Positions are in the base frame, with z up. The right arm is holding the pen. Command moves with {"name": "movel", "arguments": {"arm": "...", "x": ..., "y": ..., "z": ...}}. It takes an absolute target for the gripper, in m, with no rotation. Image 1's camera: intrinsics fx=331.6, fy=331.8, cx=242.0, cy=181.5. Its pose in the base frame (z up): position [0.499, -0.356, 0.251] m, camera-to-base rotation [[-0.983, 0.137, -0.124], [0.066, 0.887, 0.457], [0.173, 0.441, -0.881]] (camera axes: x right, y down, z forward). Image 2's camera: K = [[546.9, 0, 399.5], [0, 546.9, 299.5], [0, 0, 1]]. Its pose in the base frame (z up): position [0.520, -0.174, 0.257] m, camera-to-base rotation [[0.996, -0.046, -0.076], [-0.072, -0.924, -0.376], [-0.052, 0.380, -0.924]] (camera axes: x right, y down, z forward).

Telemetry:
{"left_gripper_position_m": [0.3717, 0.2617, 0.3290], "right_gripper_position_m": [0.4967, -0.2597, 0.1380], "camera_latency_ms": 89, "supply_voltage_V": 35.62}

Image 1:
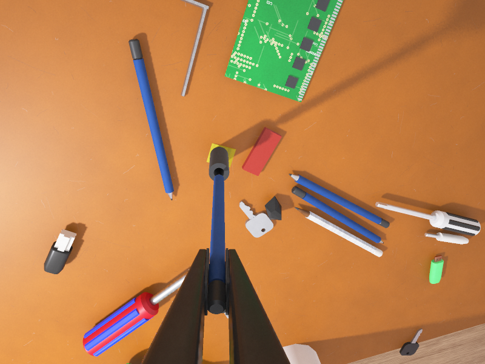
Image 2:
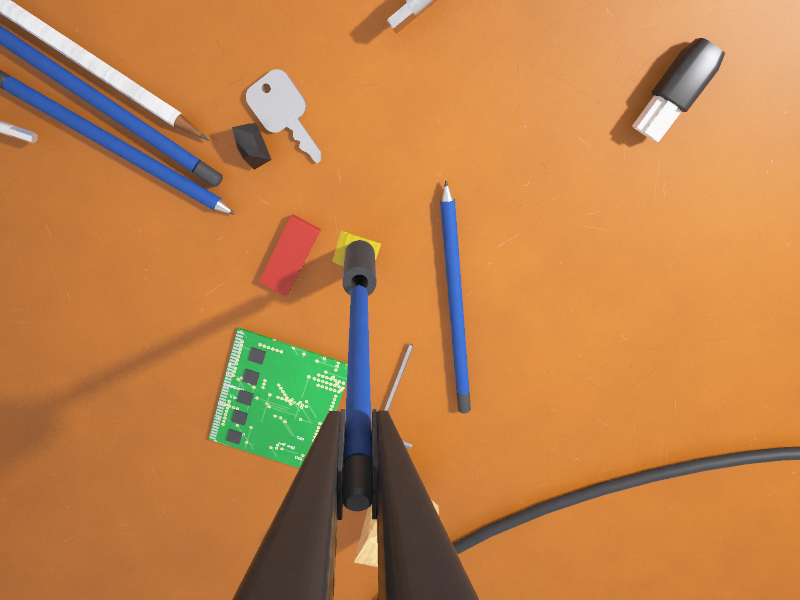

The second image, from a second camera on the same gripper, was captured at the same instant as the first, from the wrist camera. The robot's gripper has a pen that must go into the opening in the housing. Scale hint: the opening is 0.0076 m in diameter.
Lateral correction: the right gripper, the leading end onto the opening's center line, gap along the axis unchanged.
{"name": "movel", "arguments": {"arm": "right", "x": 0.4968, "y": -0.2596, "z": 0.1380}}

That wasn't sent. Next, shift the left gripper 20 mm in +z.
{"name": "movel", "arguments": {"arm": "left", "x": 0.3717, "y": 0.2617, "z": 0.3490}}
